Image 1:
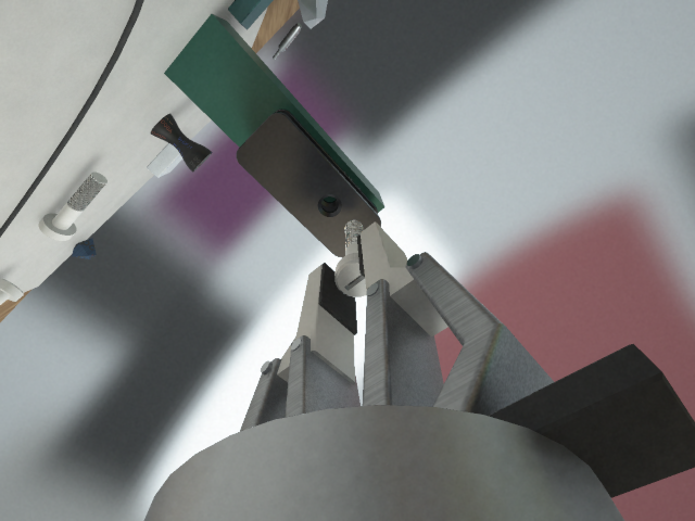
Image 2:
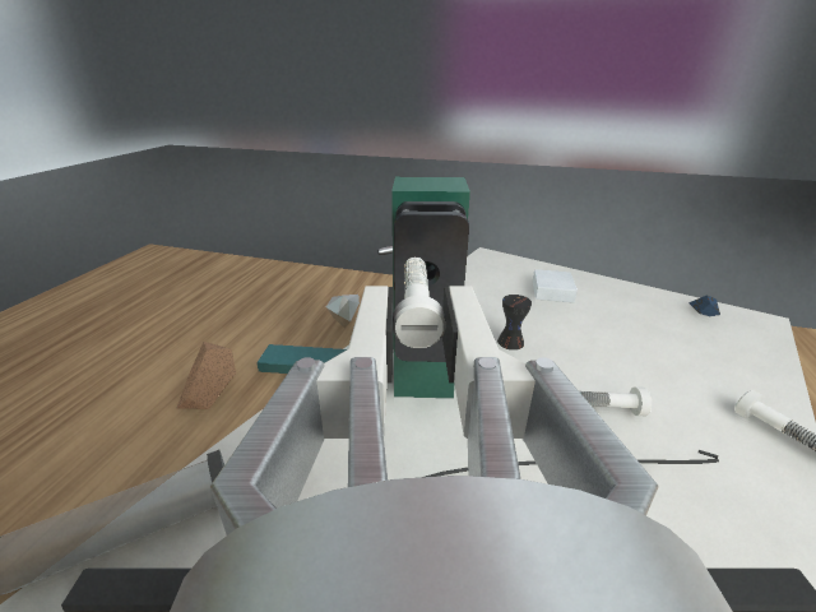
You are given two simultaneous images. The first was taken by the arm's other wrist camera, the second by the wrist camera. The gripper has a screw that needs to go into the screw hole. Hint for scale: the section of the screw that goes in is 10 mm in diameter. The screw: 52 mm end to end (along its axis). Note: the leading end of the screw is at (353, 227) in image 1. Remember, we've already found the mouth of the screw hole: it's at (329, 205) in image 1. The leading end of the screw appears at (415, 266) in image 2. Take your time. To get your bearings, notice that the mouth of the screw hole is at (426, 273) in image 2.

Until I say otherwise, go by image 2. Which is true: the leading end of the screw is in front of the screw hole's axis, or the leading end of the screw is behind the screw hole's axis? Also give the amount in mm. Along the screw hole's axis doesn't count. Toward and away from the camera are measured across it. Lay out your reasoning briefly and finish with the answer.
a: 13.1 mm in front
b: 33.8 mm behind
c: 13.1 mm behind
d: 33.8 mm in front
Image 2: tip at (415, 266), screw hole at (426, 273)
Image 1: tip at (353, 227), screw hole at (329, 205)
Let g be the gap along the axis, d the offset away from image 2's camera, and s the offset to the right in image 2
s ≈ -5.5 mm
In image 2 it looks -3.5 mm out along the axis: 0.43 g + 0.9 d + 0.03 s = -3.5
In image 1 it looks 11.8 mm out along the axis: 0.33 g - 0.68 d + 0.66 s = 11.8
Solving: g = 19.7 mm, d = -13.1 mm
So: a
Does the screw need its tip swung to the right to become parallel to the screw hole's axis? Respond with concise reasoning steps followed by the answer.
Tip at (415, 266)
50 mm back along its center line: (419, 324)
If it were straight, that would be at (413, 324)
The difference has a component of 6.0 px to the right
At about 2.79 px/mm, that's 6.0 / 2.79 = 2.2 mm
Its tail end leans asin(2.2 / 50) = 3° that way, so its tip points to the left
So: Yes
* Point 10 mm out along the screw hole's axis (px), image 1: (329, 211)
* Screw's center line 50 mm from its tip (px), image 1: (357, 277)
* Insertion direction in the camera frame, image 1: [-0.03, -0.46, 0.89]
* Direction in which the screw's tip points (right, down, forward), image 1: [0.00, -0.48, 0.87]
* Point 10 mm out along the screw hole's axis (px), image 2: (426, 282)
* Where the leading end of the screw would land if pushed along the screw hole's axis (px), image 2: (415, 250)
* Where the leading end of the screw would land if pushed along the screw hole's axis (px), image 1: (351, 215)
